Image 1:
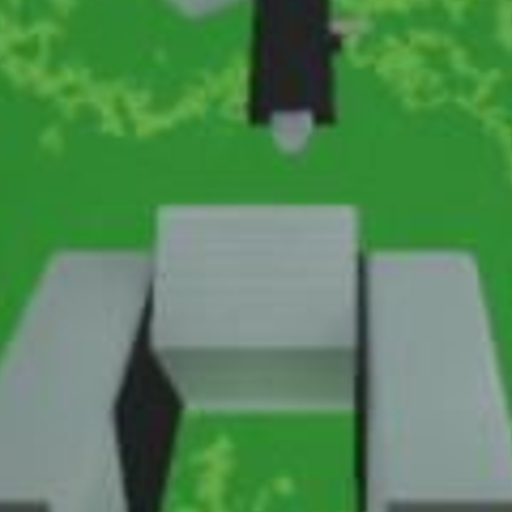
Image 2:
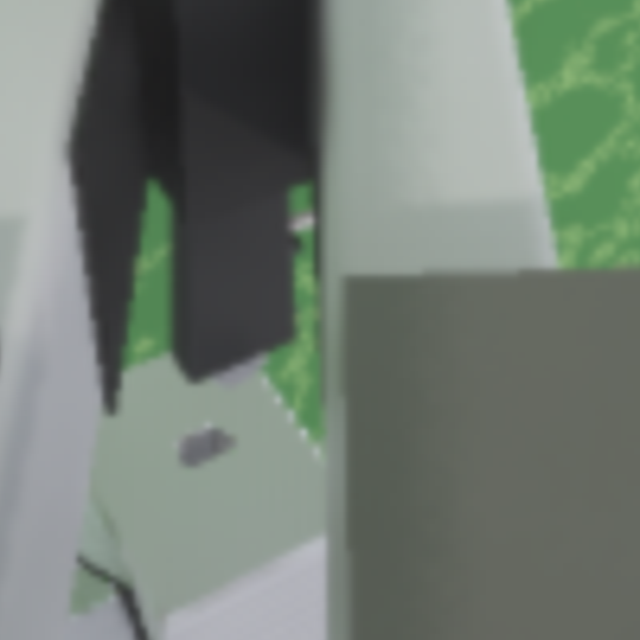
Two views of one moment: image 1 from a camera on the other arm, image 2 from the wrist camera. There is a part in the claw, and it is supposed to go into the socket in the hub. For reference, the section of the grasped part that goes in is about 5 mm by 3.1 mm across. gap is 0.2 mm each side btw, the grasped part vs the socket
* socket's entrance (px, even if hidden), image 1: (276, 256)
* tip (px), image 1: (291, 153)
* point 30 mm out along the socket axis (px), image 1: (280, 36)
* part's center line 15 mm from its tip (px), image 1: (292, 39)
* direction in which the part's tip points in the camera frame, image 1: [0.00, 0.97, -0.23]
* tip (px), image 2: (234, 378)
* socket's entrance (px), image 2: (203, 444)
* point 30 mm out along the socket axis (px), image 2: (185, 202)
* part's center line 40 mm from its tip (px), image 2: (226, 21)
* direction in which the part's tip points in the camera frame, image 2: [-0.04, 0.80, 0.60]
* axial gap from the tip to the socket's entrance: 11.6 mm
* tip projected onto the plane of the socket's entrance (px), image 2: (239, 465)
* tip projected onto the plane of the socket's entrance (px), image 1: (289, 244)

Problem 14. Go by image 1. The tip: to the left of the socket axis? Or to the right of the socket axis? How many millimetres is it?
right, 1.5 mm

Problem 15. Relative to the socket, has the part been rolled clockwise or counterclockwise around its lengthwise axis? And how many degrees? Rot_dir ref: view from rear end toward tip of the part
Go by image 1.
Can't tell exactly from this view: somewhere between 24 degrees clockwise and 11 degrees counterclockwise. A closer look or another angle would help.

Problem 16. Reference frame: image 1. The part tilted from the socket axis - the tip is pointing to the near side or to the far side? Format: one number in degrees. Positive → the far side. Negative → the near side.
+3

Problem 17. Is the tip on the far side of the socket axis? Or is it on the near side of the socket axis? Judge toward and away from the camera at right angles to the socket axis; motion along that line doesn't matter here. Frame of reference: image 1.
near side

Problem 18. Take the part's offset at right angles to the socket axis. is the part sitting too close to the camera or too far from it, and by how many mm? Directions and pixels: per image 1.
too close to the camera, 4.0 mm

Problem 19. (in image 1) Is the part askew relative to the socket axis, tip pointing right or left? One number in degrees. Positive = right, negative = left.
0

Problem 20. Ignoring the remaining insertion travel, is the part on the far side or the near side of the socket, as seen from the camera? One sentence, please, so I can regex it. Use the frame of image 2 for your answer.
It is on the near side.

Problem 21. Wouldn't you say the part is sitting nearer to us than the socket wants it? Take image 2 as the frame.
Yes
